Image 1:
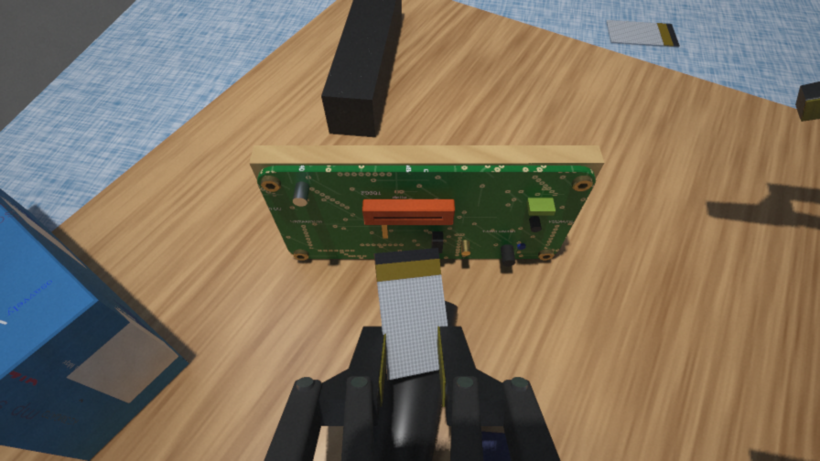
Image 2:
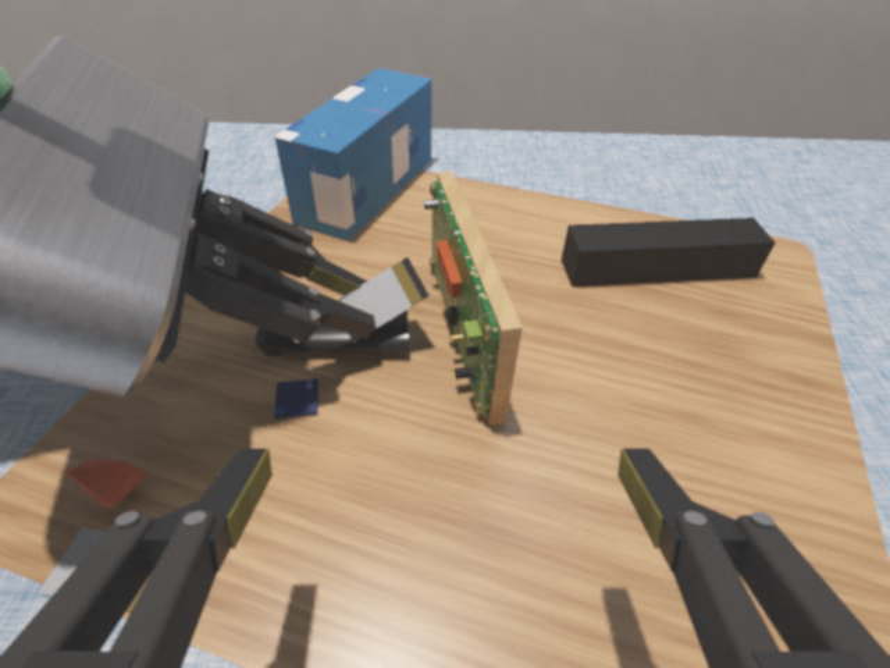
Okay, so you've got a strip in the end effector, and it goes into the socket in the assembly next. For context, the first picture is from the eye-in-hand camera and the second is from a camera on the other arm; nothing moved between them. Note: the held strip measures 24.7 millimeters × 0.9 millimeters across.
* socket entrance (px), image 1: [408, 218]
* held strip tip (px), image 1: [406, 250]
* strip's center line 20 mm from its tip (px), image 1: [413, 306]
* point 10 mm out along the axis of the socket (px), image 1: [408, 241]
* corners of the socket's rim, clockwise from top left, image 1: [374, 217], [442, 217], [442, 219], [374, 219]
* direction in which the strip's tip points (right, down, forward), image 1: [-0.12, -0.99, 0.11]
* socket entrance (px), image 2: [443, 268]
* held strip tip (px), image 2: [418, 275]
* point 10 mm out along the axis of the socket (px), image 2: [423, 271]
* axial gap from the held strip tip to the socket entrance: 12.2 mm
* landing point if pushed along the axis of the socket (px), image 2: [442, 272]
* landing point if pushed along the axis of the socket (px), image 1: [407, 222]
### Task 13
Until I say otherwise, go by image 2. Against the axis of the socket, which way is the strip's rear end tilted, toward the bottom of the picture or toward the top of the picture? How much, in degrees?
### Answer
down, 24 degrees
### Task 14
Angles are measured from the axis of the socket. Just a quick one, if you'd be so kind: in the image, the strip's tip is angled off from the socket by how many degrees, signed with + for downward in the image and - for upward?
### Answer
-24°
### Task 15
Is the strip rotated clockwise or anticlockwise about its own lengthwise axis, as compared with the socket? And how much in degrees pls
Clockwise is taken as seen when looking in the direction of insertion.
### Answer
clockwise, 20 degrees
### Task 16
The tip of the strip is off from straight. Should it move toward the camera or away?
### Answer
away
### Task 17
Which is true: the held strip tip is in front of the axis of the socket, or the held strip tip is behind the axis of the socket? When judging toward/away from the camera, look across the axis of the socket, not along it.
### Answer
behind
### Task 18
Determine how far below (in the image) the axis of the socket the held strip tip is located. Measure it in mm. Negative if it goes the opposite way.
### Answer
1.9
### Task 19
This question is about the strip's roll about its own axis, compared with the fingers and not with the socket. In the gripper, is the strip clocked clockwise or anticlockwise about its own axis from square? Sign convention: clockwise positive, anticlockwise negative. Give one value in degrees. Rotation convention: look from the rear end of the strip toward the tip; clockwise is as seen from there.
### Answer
22
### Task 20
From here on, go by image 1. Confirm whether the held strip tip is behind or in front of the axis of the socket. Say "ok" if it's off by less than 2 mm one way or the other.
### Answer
behind
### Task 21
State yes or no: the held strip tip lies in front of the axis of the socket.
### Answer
no
